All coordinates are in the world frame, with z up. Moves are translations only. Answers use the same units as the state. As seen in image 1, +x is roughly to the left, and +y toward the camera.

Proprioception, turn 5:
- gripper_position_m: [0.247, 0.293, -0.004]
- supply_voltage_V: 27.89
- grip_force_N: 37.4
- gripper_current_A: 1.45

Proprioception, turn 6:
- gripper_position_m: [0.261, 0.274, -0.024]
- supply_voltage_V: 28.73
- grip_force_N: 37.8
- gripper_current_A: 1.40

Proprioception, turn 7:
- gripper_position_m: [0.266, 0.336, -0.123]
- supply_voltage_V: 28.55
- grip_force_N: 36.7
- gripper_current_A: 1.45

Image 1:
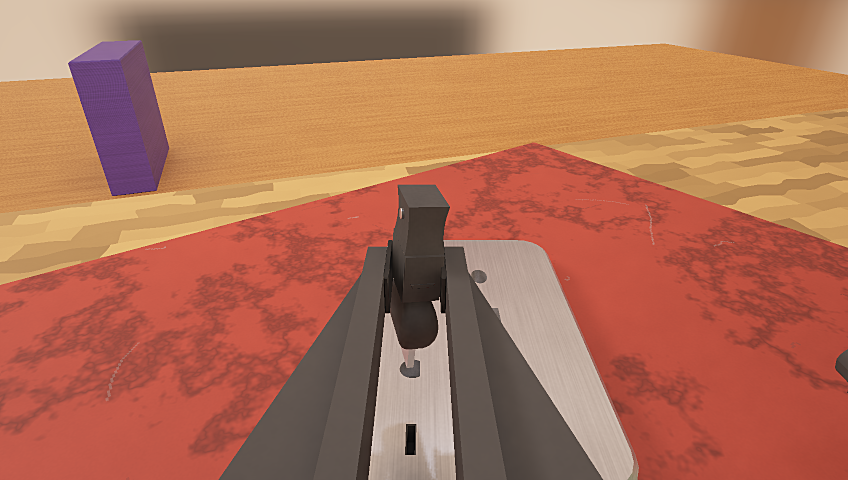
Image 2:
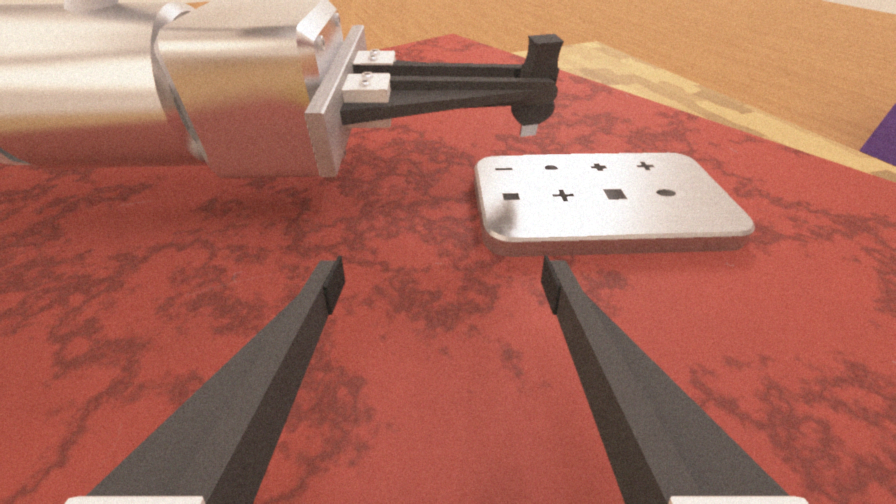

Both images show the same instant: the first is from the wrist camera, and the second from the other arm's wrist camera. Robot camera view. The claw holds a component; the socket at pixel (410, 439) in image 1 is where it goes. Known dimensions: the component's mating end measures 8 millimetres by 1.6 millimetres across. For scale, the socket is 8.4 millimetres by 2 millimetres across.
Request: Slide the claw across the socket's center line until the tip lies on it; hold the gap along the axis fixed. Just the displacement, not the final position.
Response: [-0.001, 0.010, 0.000]
